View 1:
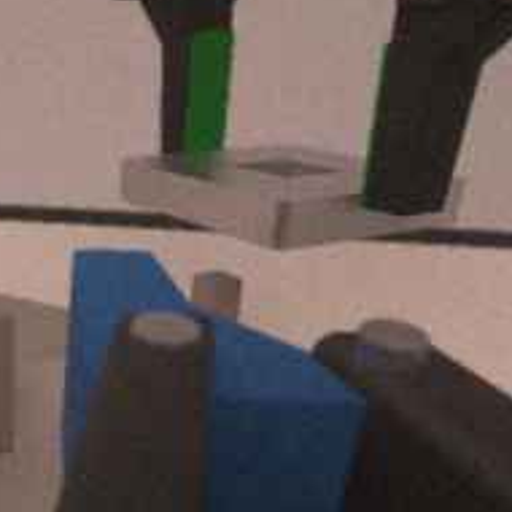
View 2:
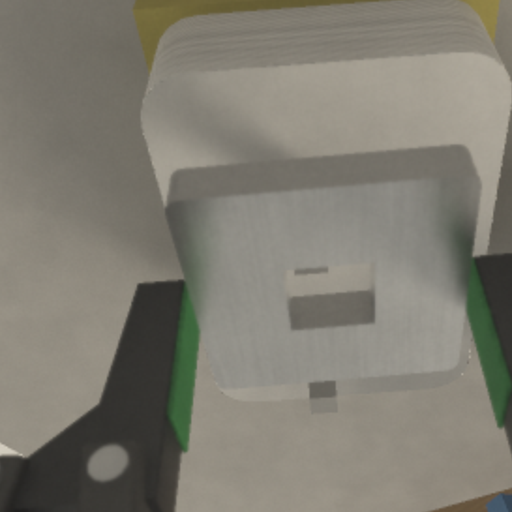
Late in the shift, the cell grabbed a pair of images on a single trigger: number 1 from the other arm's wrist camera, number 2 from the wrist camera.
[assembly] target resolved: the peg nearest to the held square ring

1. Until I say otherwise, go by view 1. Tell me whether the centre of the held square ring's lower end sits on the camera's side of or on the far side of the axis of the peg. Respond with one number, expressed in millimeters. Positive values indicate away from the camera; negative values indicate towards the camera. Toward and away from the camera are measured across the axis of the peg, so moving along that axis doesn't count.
5
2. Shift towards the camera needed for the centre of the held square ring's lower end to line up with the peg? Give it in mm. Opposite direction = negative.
5
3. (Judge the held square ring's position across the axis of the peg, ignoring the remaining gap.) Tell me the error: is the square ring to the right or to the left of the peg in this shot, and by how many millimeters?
To the right, 10 millimeters
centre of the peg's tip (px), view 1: [217, 276]
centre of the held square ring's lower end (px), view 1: [280, 210]
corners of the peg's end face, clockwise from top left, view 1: [192, 274], [219, 270], [243, 278], [215, 283]
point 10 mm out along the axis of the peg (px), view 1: [223, 222]
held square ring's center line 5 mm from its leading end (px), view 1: [284, 182]
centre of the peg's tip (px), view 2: [310, 261]
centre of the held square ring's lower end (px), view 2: [327, 264]
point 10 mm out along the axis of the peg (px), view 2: [312, 301]
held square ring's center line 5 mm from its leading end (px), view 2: [330, 286]
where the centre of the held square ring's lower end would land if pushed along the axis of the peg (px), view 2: [324, 217]
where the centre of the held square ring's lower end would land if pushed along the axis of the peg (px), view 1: [272, 273]
